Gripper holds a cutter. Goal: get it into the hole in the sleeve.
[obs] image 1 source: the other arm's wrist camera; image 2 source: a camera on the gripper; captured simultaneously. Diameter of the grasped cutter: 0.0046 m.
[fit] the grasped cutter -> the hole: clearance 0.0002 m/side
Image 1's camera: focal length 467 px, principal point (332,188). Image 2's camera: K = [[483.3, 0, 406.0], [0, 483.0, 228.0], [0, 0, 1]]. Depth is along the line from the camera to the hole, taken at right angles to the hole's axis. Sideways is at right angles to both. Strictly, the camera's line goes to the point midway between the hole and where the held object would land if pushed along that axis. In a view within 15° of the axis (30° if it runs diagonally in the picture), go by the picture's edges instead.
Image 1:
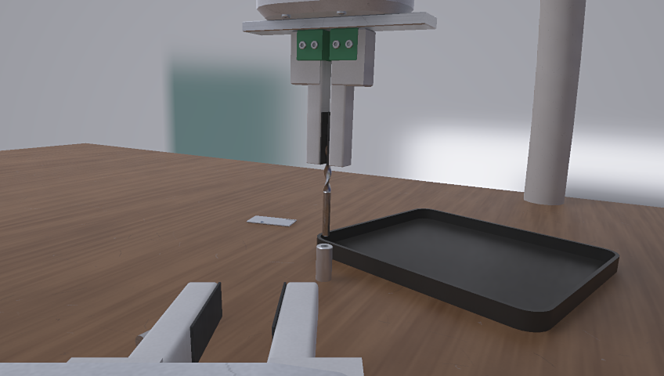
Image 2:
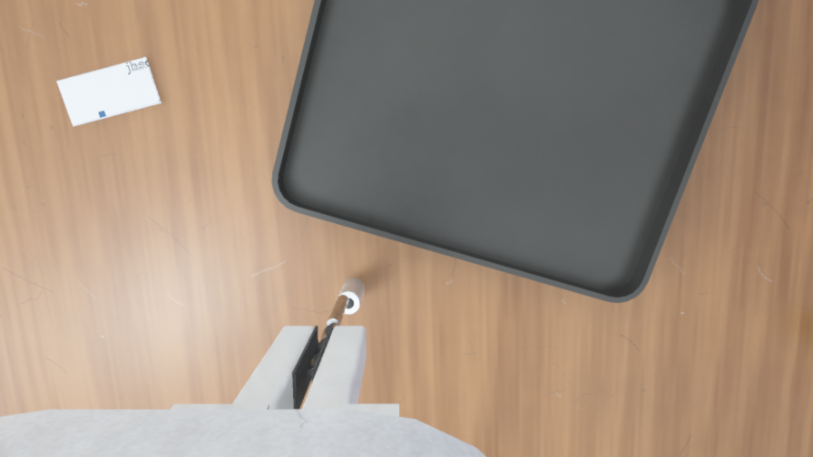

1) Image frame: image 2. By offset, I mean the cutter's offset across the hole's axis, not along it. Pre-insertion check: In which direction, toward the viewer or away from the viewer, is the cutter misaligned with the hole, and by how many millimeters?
Toward the viewer, 3 mm
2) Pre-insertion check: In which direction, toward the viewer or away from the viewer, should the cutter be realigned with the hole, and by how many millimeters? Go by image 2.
Away from the viewer, 3 mm
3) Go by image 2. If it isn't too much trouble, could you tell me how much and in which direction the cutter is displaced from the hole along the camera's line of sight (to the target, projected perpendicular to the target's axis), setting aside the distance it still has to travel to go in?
3 mm toward the camera
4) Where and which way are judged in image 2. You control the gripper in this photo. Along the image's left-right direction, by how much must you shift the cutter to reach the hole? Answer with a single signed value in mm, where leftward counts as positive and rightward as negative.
-2 mm
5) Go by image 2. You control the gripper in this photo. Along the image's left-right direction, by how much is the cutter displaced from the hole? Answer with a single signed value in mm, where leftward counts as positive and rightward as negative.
+2 mm
